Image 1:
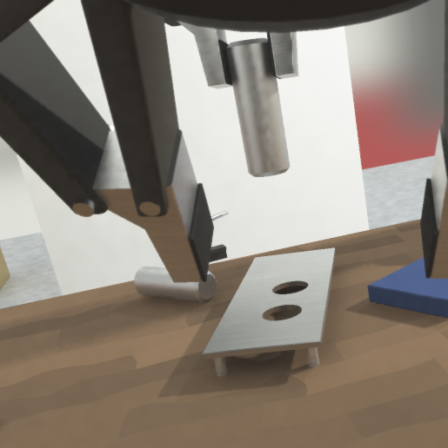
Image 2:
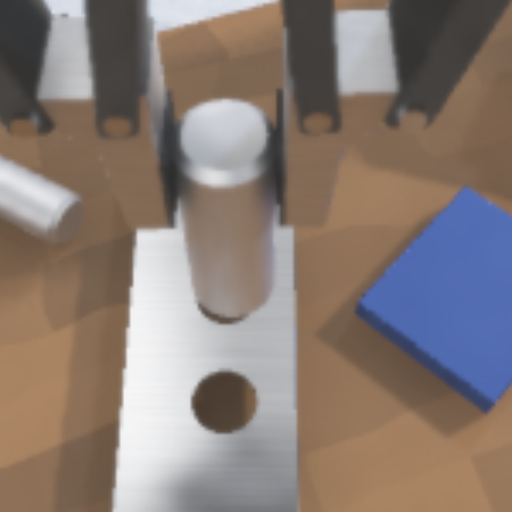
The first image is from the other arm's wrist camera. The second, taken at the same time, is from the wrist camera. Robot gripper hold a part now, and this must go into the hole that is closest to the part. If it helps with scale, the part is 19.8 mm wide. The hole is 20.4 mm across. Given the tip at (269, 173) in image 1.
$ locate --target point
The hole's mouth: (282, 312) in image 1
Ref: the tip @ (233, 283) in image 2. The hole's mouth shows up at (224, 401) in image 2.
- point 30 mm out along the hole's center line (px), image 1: (271, 255)
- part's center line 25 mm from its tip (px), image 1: (260, 118)
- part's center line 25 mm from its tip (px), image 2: (229, 229)
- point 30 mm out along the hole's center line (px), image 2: (219, 364)
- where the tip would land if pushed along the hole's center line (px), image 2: (242, 384)
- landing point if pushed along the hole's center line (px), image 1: (293, 307)

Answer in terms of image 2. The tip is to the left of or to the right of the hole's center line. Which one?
right

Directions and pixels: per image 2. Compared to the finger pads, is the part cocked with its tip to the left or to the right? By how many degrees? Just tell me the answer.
1° left

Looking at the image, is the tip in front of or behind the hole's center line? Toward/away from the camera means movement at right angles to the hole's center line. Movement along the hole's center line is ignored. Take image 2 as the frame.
behind

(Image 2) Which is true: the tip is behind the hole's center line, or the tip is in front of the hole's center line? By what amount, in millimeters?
4.8 mm behind
